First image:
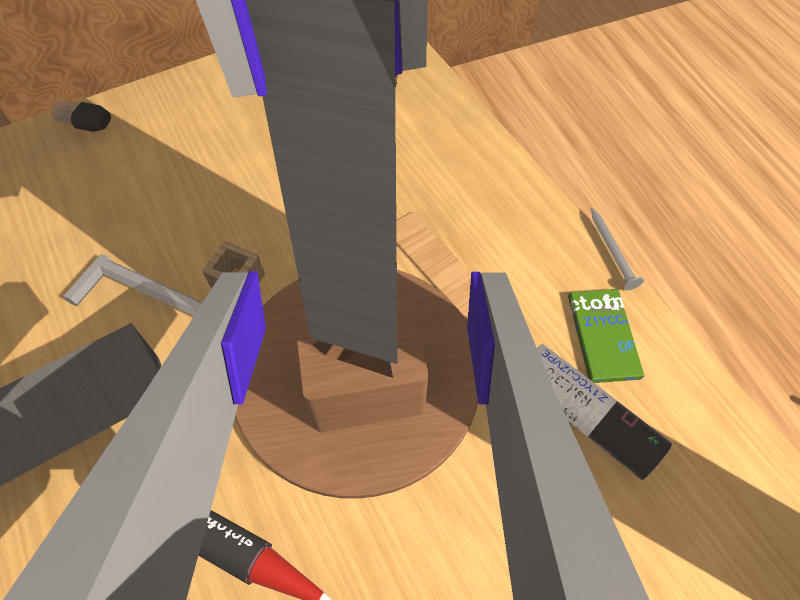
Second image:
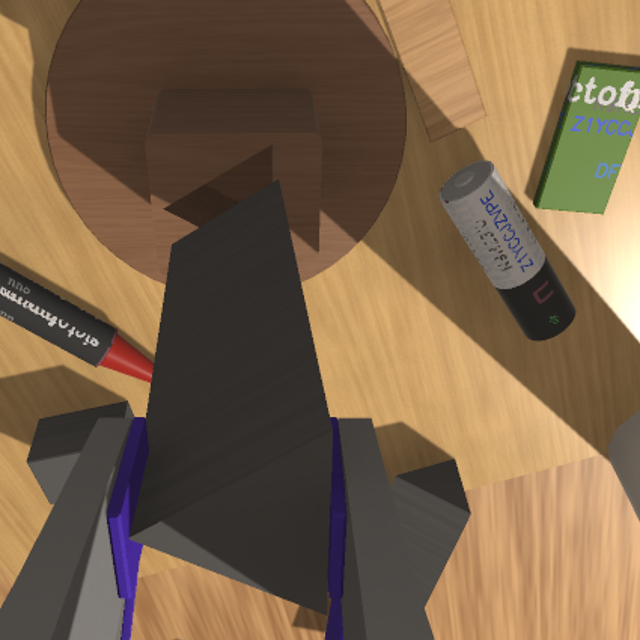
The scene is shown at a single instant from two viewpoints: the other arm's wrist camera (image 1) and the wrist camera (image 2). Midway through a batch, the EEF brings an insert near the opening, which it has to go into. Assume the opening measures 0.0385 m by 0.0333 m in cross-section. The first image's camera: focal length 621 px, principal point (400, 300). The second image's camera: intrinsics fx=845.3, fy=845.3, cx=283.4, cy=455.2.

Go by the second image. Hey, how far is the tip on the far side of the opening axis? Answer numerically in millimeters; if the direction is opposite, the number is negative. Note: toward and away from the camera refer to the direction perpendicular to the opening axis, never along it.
+3.6
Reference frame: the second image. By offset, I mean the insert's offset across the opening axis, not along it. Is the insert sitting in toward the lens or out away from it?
out
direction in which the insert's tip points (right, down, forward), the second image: [-0.06, -0.54, 0.84]
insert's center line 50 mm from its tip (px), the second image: (248, 310)
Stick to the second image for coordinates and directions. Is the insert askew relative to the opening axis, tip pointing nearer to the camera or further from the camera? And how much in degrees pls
further, 8 degrees
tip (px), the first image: (363, 330)
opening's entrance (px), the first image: (359, 340)
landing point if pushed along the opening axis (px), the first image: (365, 347)
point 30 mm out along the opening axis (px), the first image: (354, 304)
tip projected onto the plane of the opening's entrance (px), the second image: (243, 219)
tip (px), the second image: (243, 242)
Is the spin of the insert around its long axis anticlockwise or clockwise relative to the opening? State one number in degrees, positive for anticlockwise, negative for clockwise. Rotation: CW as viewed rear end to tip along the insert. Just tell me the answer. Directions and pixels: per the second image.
0
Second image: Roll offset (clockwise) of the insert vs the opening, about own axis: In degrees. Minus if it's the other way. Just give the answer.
0
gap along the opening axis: 15.6 mm
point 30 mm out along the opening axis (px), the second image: (235, 254)
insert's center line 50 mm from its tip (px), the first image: (356, 242)
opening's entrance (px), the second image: (236, 208)
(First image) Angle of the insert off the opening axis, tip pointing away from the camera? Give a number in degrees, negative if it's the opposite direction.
-8
